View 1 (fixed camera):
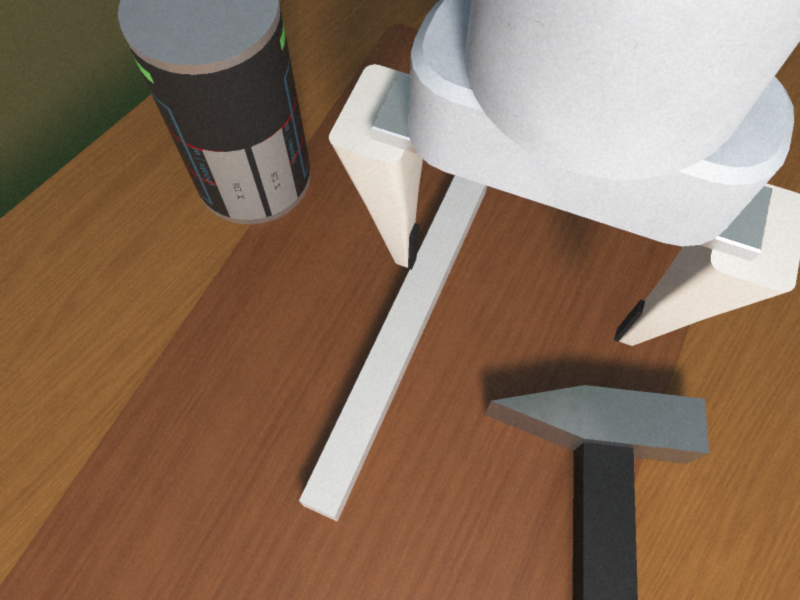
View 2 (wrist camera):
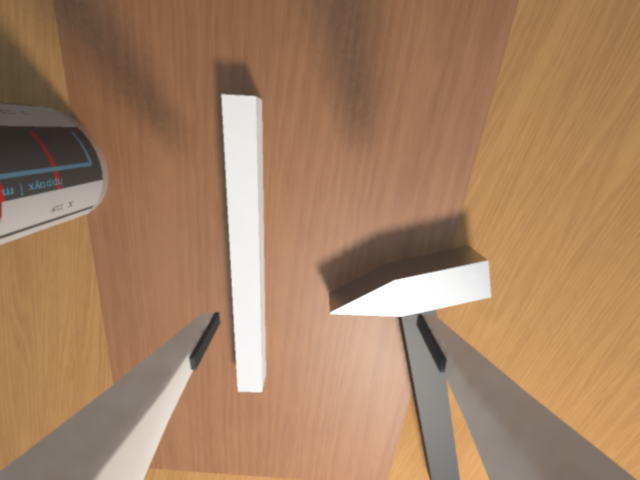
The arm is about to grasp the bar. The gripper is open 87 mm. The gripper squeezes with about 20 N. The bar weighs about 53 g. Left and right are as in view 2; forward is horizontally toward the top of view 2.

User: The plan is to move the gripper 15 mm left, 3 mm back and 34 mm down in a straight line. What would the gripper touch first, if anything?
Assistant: Nothing
